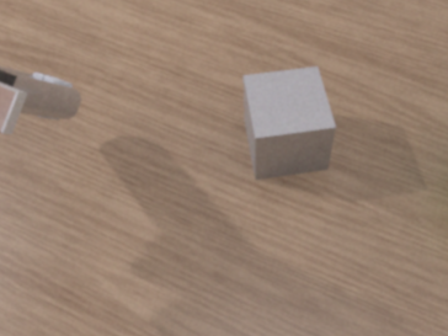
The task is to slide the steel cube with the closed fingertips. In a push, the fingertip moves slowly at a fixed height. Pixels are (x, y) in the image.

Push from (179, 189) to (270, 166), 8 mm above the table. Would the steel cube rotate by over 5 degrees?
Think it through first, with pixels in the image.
In the image, it goes mostly right.
The center of mass is at (286, 123). Projected to the push's height, it's at (285, 136).
The push's line passes below the center of mass.
Pushing right, below the center of mass, turns it counterclockwise.
Answer: Yes
